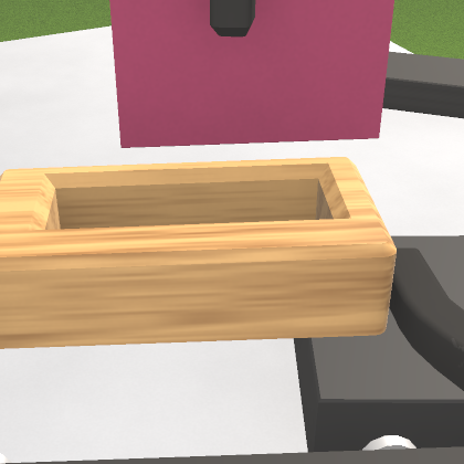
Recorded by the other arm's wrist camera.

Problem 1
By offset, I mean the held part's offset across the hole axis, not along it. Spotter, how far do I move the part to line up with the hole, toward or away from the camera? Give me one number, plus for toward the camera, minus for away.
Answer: +13.6 mm
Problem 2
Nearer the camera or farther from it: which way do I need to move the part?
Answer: Nearer the camera.
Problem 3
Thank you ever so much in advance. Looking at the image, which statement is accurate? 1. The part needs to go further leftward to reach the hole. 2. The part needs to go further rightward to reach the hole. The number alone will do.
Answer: 1
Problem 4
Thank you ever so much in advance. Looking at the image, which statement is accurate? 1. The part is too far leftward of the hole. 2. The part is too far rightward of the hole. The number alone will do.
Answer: 2
